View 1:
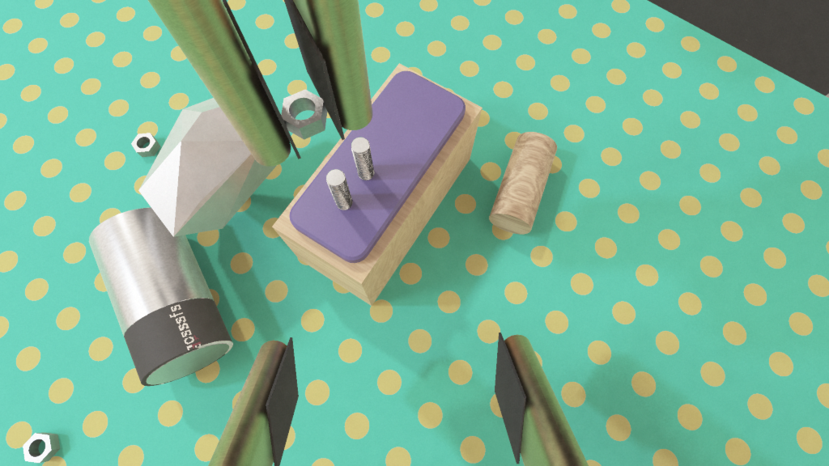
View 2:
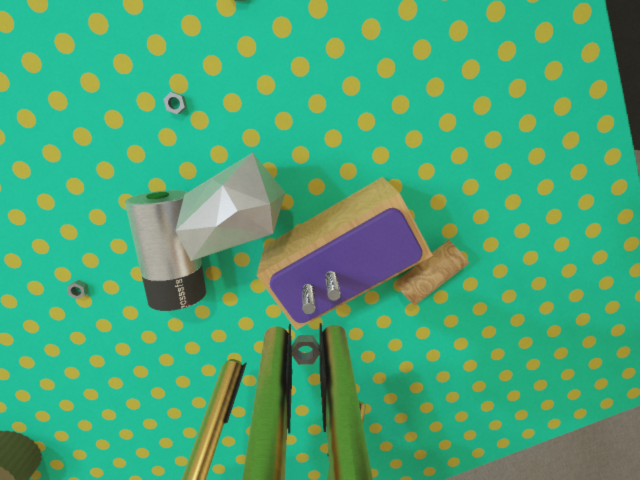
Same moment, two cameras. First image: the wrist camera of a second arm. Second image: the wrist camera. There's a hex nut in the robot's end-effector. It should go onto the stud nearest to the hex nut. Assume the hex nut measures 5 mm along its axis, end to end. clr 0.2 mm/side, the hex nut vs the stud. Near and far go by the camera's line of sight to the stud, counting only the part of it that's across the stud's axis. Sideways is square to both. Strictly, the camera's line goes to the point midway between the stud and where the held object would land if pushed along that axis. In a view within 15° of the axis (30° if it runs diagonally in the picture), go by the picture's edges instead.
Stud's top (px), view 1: [335, 177]
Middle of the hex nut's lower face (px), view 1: [307, 121]
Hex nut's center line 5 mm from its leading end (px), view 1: [302, 108]
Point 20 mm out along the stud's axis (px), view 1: [324, 145]
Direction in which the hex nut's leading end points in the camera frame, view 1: [0.02, 0.36, 0.93]
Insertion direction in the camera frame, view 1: [0.00, 0.32, 0.95]
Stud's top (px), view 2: [308, 308]
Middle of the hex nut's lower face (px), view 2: [305, 345]
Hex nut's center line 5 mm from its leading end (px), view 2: [305, 353]
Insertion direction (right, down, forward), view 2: [-0.04, -0.34, 0.94]
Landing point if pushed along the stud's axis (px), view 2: [305, 305]
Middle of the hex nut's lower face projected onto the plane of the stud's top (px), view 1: [328, 175]
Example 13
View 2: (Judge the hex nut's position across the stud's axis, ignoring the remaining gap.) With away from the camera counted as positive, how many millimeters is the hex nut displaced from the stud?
-2 mm
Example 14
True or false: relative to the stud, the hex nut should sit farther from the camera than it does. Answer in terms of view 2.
True
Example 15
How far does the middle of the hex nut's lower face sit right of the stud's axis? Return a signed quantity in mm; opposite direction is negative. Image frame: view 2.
-2
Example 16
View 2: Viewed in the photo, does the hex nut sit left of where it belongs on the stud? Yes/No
Yes
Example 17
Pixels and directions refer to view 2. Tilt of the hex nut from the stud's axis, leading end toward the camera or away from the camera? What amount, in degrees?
Away, 2 degrees
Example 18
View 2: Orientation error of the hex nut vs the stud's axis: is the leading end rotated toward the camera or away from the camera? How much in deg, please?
Away, 2 degrees
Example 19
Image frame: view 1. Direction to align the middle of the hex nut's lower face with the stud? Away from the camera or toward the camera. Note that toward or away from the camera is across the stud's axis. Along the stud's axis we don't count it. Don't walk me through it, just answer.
Toward
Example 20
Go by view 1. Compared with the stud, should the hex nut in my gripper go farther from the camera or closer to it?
It should go closer to the camera.
